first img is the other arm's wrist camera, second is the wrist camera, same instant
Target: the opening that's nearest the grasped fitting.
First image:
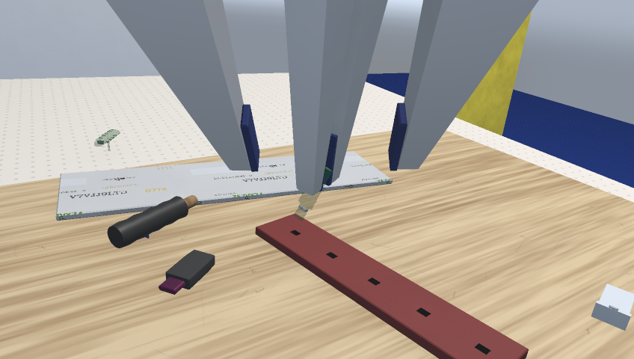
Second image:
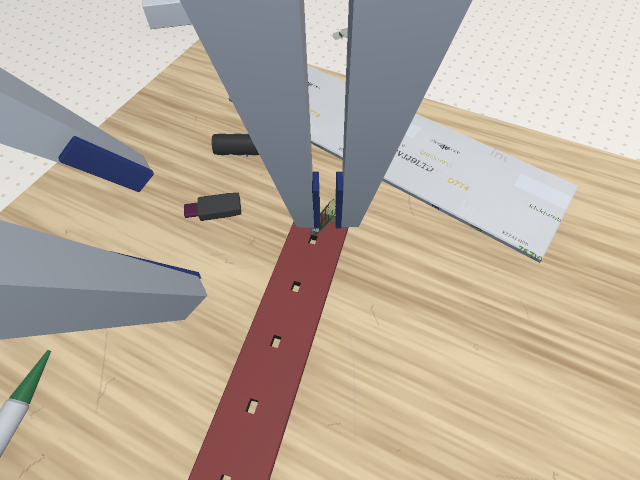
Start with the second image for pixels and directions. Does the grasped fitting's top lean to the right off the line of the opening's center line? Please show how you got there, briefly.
Bottom at [312, 230]
20 mm back along its center line: [325, 216]
If it were straight, that would be at [311, 203]
The difference has a component of 13.7 px to the right
At about 2.48 px/mm, that's 13.7 / 2.48 = 5.5 mm
Its top leans asin(5.5 / 20) = 16° that way, so its bottom points to the left
=> Yes

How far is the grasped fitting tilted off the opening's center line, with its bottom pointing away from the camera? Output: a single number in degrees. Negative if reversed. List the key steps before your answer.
Bottom at [312, 230]
20 mm back along its center line: [325, 216]
If it were straight, that would be at [311, 203]
The difference has a component of 10.9 px nearer to the camera
At about 1.98 px/mm, that's 10.9 / 1.98 = 5.5 mm
Its top leans asin(5.5 / 20) = 16° that way, so its bottom points further from the camera
=> 16

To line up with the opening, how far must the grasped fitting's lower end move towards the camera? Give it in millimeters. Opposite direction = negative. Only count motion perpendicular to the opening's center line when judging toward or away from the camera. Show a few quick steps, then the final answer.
The second image: bottom at [312, 230], opening at [312, 239]
The first image: bottom at [298, 217], opening at [295, 232]
Let g be the gap along the axis, d the offset away from the second image's camera, and s the offset to the right in the second image
s ≈ -0.1 mm
In the second image it looks 3.8 mm out along the axis: 0.55 g + 0.84 d = 3.8
In the first image it looks 7.1 mm out along the axis: 0.87 g + 0.24 d + 0.43 s = 7.1
Solving: g = 8.5 mm, d = -1.0 mm
=> -1.0
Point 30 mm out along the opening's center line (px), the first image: [299, 176]
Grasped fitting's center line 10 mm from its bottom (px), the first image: [307, 200]
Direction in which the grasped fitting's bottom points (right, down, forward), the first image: [-0.44, 0.86, 0.24]
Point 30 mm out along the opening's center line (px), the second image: [311, 198]
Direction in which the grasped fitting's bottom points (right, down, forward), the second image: [-0.29, 0.29, 0.91]
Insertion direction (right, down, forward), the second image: [0.00, 0.55, 0.83]
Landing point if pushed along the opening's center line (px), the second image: [312, 241]
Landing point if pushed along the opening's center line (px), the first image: [297, 233]
